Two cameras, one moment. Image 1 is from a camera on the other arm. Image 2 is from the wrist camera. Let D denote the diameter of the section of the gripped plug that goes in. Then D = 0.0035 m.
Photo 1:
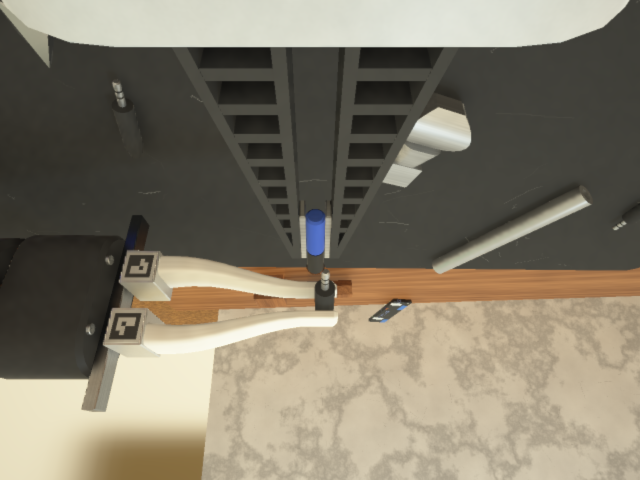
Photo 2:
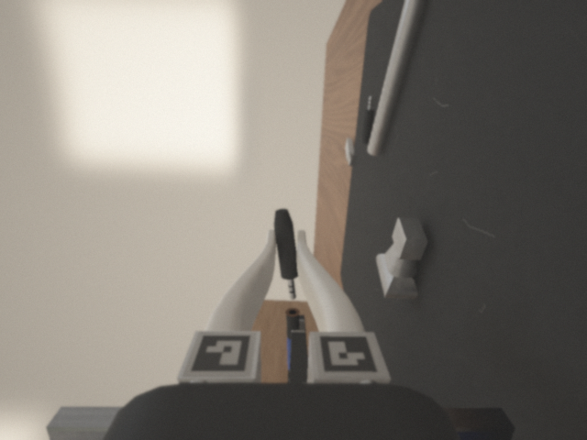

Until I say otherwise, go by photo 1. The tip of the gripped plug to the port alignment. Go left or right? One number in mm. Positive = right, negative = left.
-4

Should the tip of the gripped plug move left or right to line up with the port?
Left

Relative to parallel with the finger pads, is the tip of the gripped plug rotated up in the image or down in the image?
Up

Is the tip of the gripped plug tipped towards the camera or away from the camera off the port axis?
Away

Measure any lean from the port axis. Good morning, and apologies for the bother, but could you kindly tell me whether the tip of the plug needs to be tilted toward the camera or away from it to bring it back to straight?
Toward
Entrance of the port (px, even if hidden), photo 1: [315, 266]
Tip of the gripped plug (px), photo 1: [325, 271]
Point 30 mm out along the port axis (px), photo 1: [315, 295]
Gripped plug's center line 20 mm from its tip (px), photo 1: [324, 294]
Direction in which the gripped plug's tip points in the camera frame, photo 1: [0.00, -0.58, -0.81]
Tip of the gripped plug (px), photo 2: [293, 298]
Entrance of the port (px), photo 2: [292, 312]
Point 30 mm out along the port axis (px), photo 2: [291, 260]
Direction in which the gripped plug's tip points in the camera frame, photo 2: [0.11, 0.93, 0.34]
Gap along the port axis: 6 mm
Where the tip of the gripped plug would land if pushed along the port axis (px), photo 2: [293, 307]
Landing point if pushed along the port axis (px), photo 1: [325, 265]

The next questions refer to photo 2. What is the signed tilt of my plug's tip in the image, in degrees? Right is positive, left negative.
5.3°
